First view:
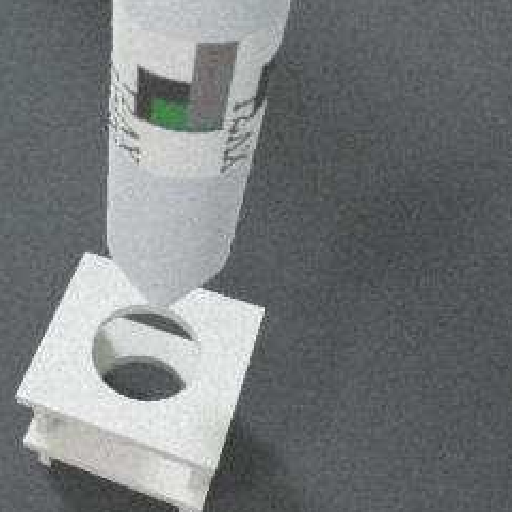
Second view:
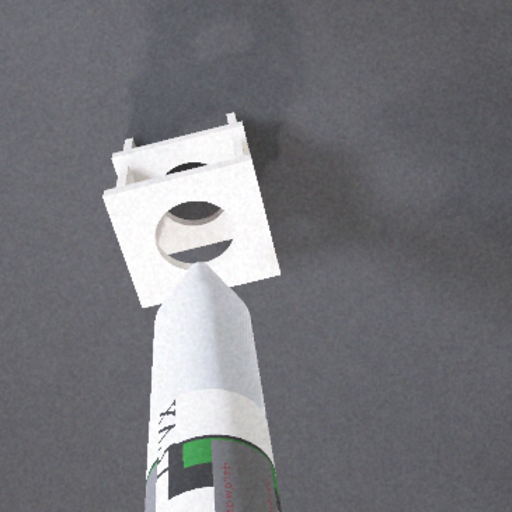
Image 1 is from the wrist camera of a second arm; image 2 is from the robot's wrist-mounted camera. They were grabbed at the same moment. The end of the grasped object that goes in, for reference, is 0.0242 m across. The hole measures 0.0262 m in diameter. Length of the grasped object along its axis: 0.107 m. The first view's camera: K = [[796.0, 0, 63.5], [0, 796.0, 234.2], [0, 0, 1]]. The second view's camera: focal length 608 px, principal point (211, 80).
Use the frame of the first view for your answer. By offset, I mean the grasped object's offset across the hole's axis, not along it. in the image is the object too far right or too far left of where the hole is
too far right
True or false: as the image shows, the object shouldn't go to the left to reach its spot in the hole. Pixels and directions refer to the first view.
False
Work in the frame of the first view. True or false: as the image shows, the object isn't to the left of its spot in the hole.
True
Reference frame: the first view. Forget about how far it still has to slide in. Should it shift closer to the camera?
Yes
